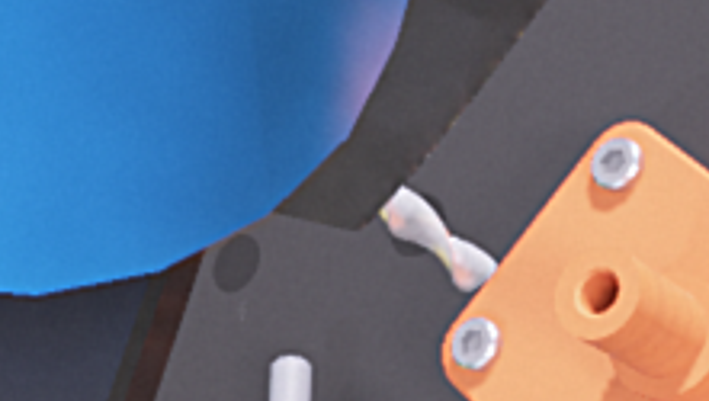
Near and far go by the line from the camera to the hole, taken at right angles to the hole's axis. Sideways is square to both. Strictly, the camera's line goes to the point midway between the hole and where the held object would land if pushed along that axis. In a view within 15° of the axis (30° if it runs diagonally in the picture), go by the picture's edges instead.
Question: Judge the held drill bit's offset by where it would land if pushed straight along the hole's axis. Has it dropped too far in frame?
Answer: Yes
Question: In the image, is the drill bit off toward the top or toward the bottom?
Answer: Bottom
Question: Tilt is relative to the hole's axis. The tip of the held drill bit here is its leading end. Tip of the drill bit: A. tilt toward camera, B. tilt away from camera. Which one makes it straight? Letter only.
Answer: B
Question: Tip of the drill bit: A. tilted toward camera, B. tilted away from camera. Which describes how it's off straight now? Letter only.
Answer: A
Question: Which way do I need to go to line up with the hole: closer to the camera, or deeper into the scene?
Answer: Closer to the camera.
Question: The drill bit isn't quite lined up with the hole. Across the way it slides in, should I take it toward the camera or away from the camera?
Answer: toward
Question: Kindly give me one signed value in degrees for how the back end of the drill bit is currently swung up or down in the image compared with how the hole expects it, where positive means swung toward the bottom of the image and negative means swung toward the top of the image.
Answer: -8°
